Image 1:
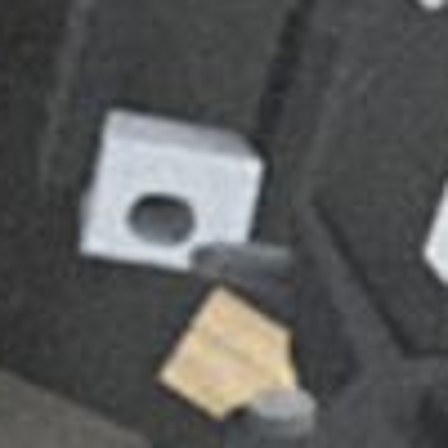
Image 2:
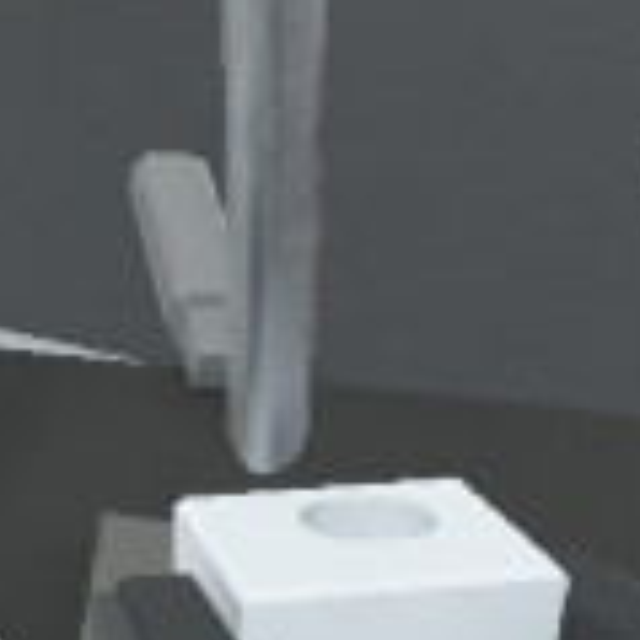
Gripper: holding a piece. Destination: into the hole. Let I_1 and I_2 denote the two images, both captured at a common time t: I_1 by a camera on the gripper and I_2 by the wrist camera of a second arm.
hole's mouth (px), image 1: (161, 220)
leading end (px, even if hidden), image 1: (204, 255)
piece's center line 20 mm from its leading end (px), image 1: (235, 261)
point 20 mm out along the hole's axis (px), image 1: (170, 246)
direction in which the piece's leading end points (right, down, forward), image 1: [-0.28, 0.04, 0.96]
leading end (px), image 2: (270, 459)
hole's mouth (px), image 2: (368, 517)
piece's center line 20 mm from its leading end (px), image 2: (272, 274)
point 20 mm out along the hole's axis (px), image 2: (385, 315)
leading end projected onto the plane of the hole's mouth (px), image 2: (268, 507)
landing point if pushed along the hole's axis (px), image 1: (201, 249)
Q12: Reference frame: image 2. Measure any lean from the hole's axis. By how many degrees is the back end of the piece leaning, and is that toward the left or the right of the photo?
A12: 2°, toward the left.
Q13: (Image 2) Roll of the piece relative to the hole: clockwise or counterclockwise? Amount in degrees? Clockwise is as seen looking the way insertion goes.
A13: 22° counterclockwise
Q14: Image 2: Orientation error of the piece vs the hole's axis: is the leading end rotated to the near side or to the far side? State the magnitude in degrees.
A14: 15° to the far side
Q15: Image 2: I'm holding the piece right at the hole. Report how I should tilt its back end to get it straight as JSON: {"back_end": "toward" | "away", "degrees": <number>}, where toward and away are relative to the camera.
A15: {"back_end": "away", "degrees": 15}
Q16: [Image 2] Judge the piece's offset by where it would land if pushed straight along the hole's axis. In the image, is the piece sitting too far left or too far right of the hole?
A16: Left
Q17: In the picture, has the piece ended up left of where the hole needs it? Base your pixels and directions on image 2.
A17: Yes
